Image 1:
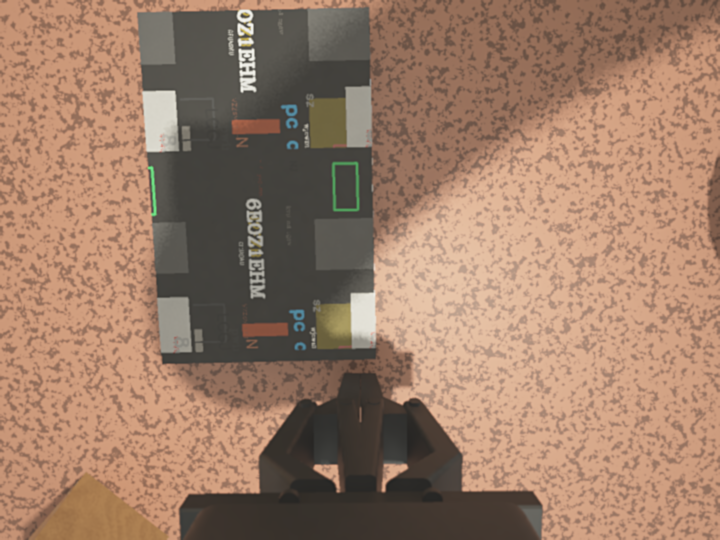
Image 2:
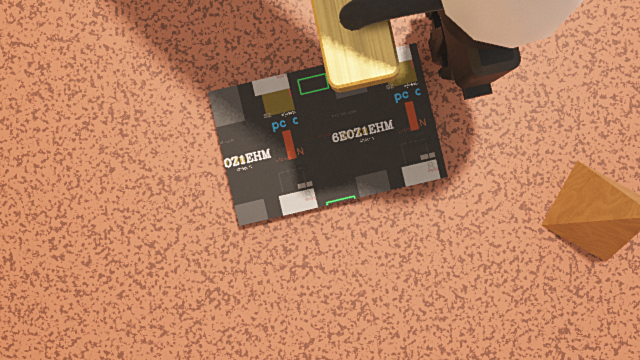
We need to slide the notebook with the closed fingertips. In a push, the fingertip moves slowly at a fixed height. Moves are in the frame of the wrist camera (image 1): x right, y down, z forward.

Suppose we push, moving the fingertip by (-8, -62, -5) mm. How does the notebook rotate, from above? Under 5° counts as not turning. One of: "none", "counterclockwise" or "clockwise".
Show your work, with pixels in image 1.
The push goes from (360, 392) to (343, 261).
In image 1, it goes mostly up.
The center of mass is at (265, 195).
The push's line passes right of the center of mass.
Pushing up, right of the center of mass, turns it counterclockwise.
Answer: counterclockwise

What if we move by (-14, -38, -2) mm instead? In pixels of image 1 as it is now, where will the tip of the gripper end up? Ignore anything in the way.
(331, 313)
